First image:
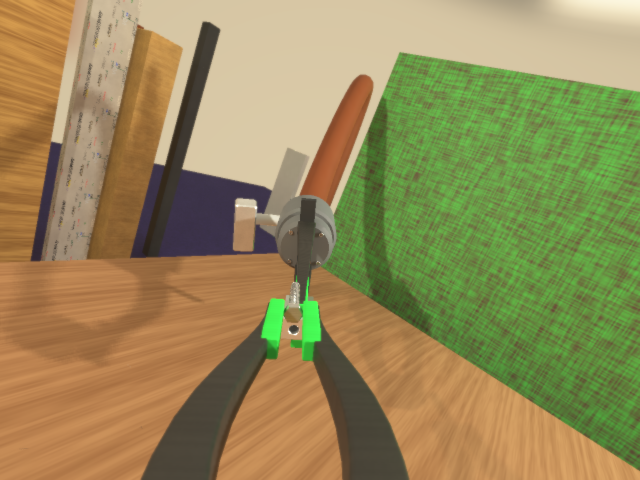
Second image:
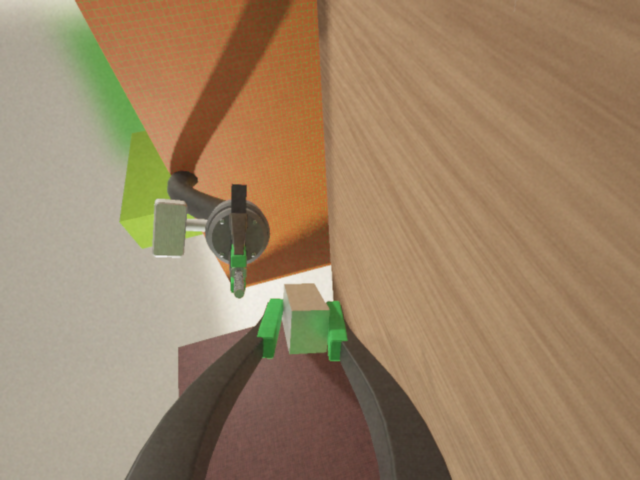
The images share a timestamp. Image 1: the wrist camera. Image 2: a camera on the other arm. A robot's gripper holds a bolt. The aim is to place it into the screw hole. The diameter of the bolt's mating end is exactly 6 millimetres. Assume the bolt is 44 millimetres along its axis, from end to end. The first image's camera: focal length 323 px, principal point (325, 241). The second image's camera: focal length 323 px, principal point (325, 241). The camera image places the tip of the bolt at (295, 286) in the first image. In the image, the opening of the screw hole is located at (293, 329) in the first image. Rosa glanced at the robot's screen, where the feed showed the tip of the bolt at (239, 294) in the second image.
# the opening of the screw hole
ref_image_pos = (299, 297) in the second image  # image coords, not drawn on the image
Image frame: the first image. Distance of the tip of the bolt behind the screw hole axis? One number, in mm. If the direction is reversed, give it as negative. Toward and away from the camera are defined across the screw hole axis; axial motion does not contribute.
-32.4

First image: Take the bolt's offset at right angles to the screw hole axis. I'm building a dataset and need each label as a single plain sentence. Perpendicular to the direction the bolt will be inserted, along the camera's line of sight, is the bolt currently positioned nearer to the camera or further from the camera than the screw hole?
It is positioned nearer to the camera.

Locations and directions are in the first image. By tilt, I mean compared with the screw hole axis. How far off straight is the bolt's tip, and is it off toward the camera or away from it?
2°, away from the camera

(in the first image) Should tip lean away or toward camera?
toward

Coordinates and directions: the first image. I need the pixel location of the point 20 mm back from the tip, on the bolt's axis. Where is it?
(294, 297)

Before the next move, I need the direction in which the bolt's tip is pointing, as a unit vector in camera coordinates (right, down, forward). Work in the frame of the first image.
[-0.07, -0.20, 0.98]

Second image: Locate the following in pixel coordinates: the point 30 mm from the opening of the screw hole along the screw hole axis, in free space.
(292, 279)

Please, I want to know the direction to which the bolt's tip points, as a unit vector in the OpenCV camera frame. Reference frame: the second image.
[0.26, 0.19, -0.95]

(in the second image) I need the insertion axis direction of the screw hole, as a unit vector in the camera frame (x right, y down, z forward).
[0.22, 0.21, -0.95]

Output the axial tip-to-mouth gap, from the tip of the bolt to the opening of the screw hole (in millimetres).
2.4

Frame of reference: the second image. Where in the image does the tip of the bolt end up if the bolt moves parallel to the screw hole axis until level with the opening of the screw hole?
(239, 295)

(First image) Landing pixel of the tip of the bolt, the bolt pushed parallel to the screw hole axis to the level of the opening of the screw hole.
(295, 284)
